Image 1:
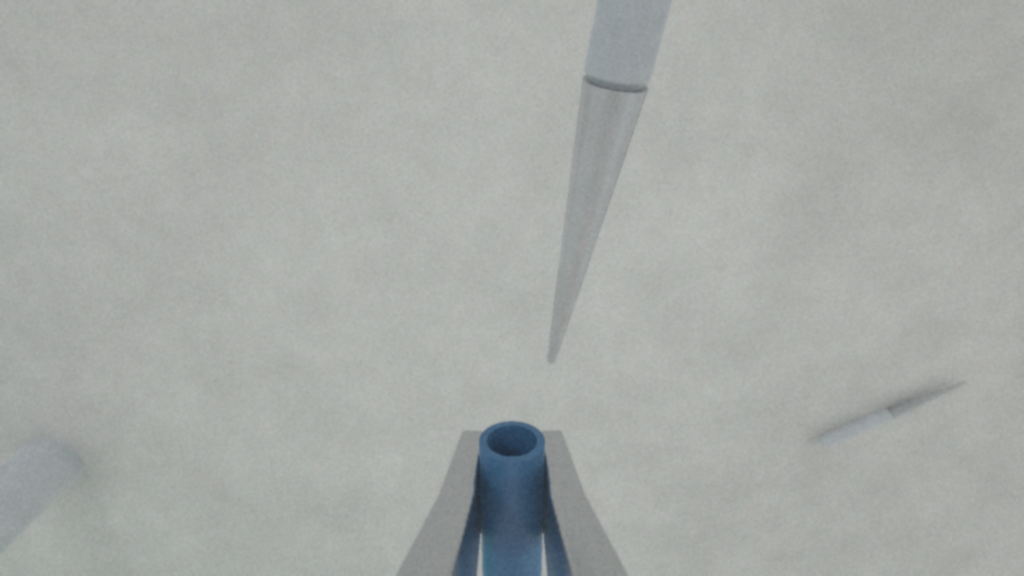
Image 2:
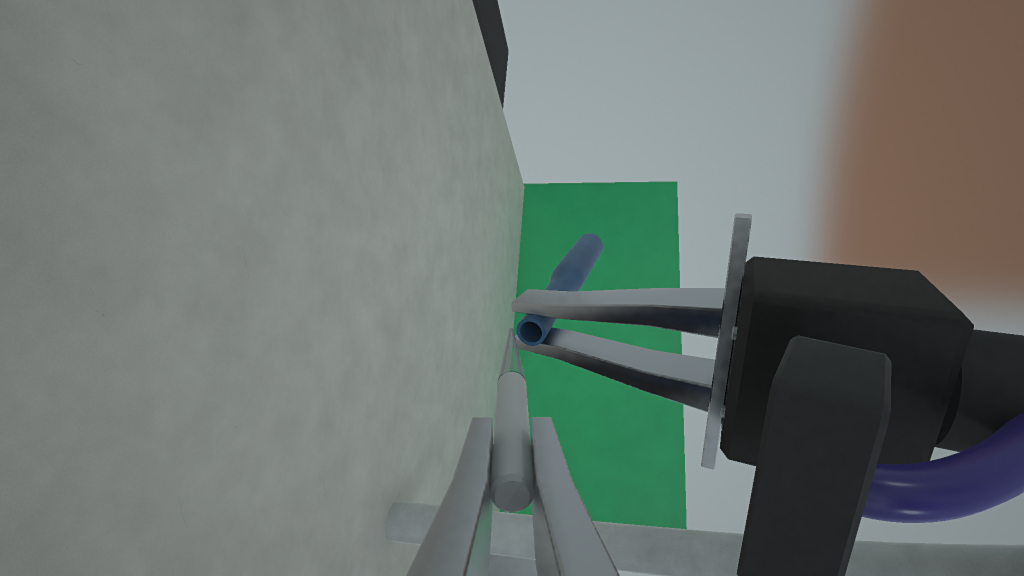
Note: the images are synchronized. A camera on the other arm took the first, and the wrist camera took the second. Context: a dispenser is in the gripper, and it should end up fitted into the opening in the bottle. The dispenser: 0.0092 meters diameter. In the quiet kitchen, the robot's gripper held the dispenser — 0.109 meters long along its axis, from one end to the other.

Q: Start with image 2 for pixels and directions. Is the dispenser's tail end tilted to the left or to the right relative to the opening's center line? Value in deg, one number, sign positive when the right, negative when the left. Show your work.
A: Tip at (511,330)
50 mm back along its center line: (511,378)
If it were straight, that would be at (464,390)
The difference has a component of 45.3 px to the right
At about 2.87 px/mm, that's 45.3 / 2.87 = 15.8 mm
Its tail end leans asin(15.8 / 50) = 18° that way, so its tip points to the left
Final answer: 18
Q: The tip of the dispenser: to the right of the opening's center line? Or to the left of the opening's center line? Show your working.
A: Tip at (511,330), opening at (530,332)
Gap along the axis ≈ 17.0 mm
Pushed straight in, it lands at (523,315)
Its miss has a component of 7.9 px to the left
Scale that way ≈ 2.1 px/mm
Offset = 7.9 / 2.1 = 3.8 mm
Final answer: Left
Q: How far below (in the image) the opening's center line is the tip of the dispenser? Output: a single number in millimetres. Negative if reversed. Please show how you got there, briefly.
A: Tip at (511,330), opening at (530,332)
Gap along the axis ≈ 17.0 mm
Pushed straight in, it lands at (523,315)
Its miss has a component of 16.0 px toward the top of the picture
Scale that way ≈ 1.98 px/mm
Offset = 16.0 / 1.98 = 8.1 mm
Final answer: -8.1
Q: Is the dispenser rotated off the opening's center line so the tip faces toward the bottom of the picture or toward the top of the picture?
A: Down
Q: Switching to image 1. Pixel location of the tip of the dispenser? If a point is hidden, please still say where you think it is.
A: (551,360)
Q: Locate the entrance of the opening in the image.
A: (511,440)
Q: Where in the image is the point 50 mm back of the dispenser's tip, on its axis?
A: (607,117)
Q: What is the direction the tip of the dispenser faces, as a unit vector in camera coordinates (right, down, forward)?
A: [-0.11, 0.79, 0.60]
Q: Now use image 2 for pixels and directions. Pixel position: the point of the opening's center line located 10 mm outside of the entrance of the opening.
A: (524,341)
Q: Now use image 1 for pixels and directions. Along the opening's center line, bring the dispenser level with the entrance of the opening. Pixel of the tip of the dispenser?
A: (549,430)
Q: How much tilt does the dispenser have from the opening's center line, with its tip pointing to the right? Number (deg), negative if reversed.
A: -7
